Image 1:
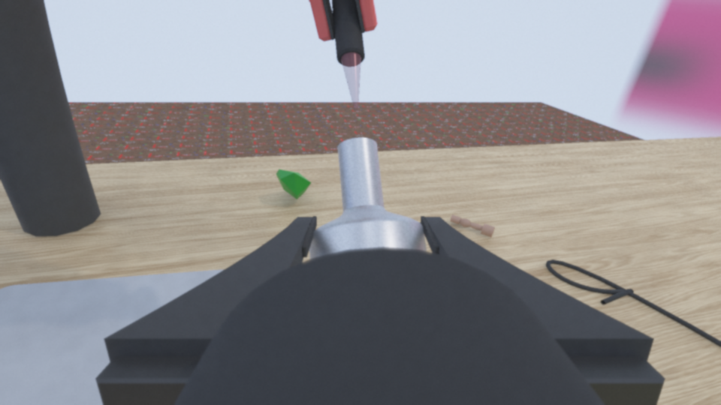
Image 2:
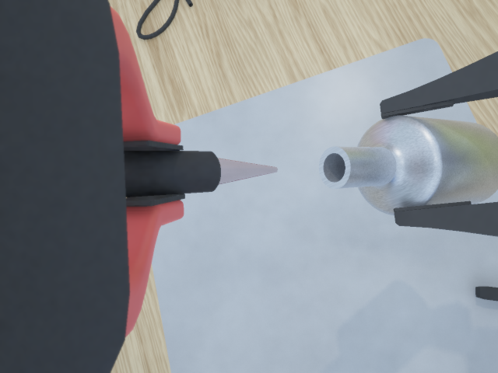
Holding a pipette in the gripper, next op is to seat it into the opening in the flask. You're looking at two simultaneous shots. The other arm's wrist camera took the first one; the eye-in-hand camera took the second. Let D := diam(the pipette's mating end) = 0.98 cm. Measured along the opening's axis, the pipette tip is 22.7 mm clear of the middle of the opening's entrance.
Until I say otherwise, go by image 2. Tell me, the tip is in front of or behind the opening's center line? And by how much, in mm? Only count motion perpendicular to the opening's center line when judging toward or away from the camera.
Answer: Behind, 8 mm
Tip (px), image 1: (356, 109)
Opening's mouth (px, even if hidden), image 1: (357, 146)
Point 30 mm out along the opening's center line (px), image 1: (351, 85)
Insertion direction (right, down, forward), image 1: [0.09, 0.96, -0.27]
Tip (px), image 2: (276, 169)
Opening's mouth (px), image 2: (333, 167)
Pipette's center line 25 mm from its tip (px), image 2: (218, 171)
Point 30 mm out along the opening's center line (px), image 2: (274, 169)
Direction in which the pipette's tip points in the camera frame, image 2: [0.83, -0.04, 0.56]
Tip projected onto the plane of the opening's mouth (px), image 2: (319, 168)
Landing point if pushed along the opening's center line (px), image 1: (360, 153)
